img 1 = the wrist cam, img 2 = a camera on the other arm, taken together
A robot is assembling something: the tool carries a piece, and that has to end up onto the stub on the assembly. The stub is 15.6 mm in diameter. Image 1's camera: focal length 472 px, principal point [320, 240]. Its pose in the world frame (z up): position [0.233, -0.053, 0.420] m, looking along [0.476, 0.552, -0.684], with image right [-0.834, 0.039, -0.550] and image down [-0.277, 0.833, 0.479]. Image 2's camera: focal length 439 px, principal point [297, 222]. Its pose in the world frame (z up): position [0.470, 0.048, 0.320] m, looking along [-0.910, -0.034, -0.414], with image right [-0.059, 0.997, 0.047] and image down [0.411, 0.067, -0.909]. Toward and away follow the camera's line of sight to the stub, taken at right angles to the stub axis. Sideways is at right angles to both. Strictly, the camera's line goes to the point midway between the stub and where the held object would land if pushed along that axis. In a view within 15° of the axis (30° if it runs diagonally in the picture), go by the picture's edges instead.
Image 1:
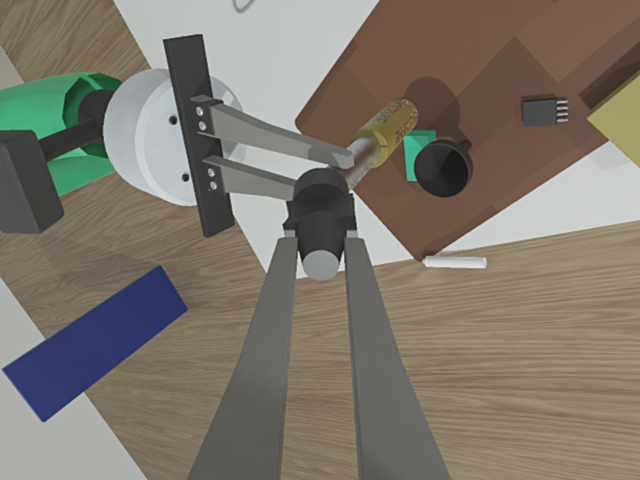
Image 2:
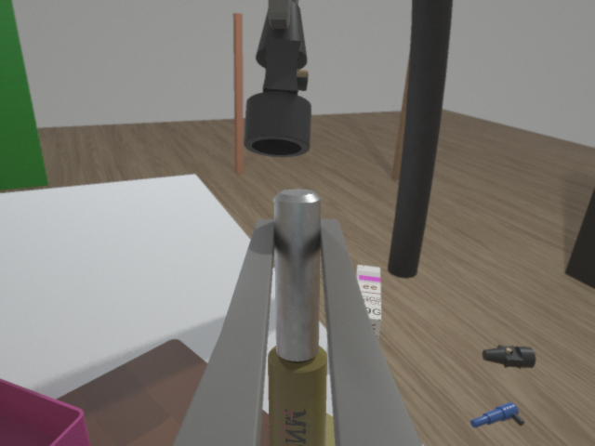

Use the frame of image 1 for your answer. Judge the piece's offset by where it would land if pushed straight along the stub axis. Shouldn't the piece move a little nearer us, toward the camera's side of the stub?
No
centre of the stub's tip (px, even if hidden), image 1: [324, 193]
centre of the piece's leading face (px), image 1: [321, 192]
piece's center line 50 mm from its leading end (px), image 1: [320, 265]
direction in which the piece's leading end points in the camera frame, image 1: [0.01, -0.53, 0.85]
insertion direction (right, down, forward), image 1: [0.40, -0.47, 0.79]
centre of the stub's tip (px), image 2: [297, 192]
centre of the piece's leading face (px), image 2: [276, 147]
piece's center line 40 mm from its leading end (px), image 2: [282, 36]
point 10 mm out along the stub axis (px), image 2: [297, 161]
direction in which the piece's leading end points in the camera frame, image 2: [-0.05, 0.99, -0.15]
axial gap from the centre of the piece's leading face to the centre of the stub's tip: 14.2 mm
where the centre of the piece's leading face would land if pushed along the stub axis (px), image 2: [277, 189]
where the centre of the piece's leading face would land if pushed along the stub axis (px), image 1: [334, 179]

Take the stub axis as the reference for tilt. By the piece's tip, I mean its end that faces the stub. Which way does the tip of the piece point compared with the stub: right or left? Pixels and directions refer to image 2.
Left
